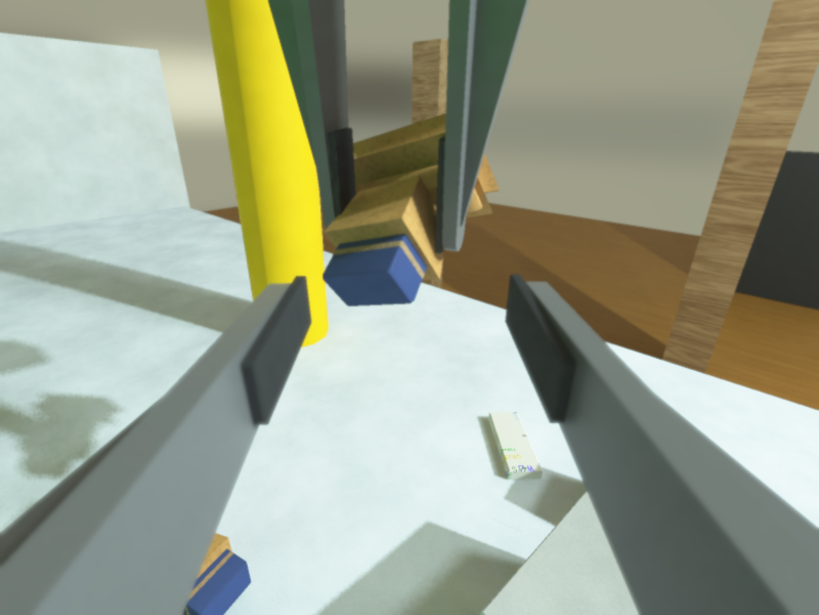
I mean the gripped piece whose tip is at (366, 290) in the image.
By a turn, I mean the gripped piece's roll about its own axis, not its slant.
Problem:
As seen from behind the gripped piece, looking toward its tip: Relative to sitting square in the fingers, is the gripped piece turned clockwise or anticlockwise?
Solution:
clockwise
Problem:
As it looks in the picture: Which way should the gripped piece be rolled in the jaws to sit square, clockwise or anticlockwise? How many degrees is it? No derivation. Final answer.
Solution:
clockwise, 19.8°
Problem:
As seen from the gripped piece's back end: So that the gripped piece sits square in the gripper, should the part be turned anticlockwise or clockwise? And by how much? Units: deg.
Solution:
anticlockwise, 19.8°
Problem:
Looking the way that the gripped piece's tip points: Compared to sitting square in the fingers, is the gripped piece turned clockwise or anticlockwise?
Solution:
clockwise
